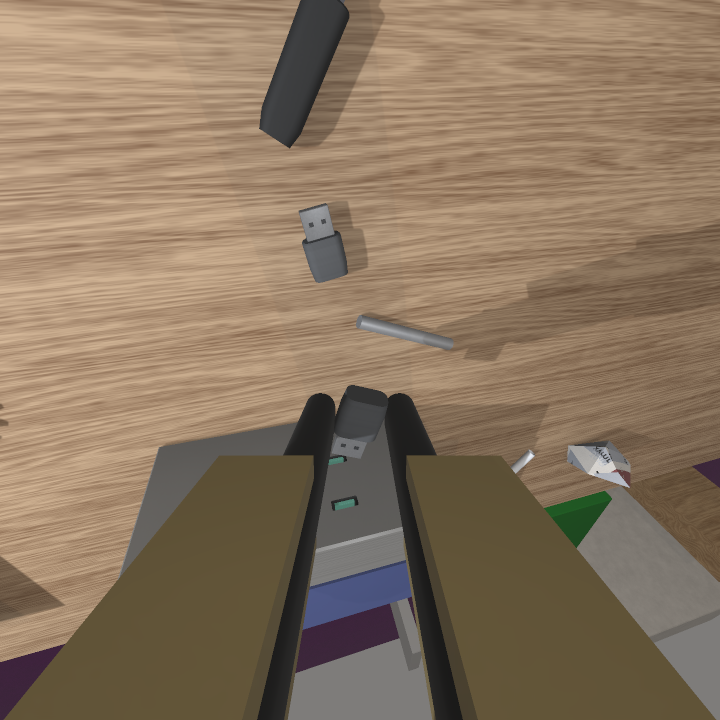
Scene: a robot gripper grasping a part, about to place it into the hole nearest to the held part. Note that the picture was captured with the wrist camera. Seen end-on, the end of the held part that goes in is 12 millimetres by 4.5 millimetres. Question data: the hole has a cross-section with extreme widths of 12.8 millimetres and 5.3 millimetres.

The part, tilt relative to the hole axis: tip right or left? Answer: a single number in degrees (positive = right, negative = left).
-16.2

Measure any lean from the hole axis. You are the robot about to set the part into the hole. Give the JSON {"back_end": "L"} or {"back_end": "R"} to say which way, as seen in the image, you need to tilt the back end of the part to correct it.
{"back_end": "L"}

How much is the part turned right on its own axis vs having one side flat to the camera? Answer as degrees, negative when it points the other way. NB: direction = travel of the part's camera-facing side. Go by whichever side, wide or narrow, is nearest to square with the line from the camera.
14.0

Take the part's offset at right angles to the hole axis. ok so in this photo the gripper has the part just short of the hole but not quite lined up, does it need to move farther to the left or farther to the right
farther to the left

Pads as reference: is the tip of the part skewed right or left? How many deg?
left, 15.9 degrees

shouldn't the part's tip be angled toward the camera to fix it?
no

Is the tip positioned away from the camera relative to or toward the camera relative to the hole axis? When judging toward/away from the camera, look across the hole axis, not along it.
toward

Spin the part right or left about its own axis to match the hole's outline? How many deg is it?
right, 14.2 degrees

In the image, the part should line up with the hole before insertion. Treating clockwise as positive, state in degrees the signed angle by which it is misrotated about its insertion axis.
+14.2°
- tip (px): (346, 452)
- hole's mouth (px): (344, 503)
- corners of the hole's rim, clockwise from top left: (330, 501), (356, 495), (359, 504), (332, 511)
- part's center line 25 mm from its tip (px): (363, 405)
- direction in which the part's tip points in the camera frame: [-0.27, 0.82, 0.50]
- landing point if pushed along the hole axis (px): (348, 508)
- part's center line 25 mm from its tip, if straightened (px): (344, 406)
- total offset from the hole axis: 3 mm
